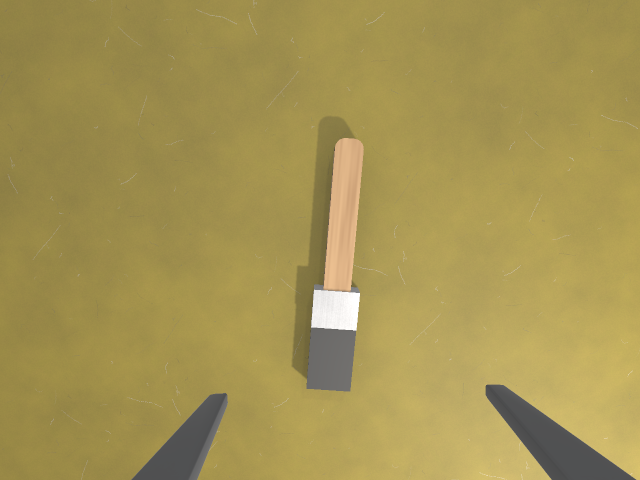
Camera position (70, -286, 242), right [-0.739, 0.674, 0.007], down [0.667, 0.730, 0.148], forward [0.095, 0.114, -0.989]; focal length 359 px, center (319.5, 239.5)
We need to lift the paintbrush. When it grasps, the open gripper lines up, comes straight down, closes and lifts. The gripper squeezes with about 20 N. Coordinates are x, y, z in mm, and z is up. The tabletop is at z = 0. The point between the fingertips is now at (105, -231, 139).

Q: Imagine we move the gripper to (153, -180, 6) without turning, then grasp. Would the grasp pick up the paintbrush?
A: Yes
